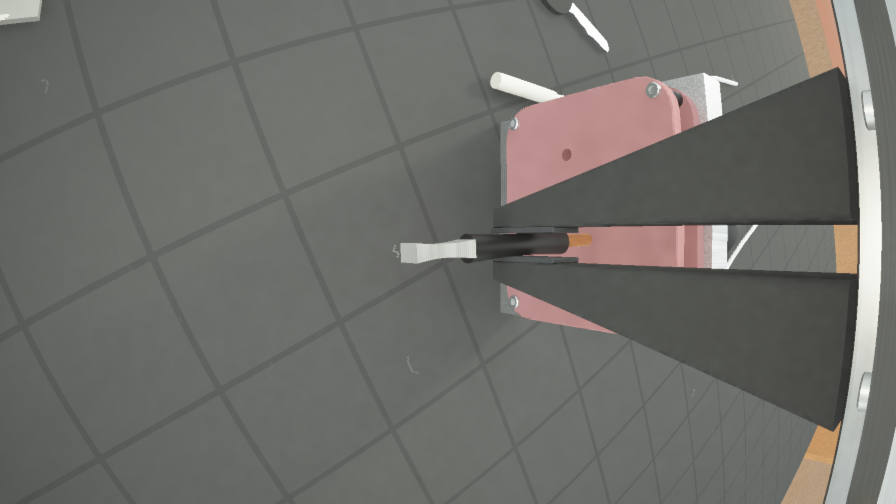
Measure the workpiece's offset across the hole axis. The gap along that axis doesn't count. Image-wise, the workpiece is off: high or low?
Low

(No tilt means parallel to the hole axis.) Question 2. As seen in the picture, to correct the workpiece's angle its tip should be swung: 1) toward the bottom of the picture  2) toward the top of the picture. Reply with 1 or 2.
1

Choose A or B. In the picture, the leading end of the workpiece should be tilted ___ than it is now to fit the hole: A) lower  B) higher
A

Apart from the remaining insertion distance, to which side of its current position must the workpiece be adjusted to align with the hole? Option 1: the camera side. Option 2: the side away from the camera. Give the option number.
2

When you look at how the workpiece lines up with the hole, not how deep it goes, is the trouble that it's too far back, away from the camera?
No

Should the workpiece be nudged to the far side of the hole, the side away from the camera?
Yes
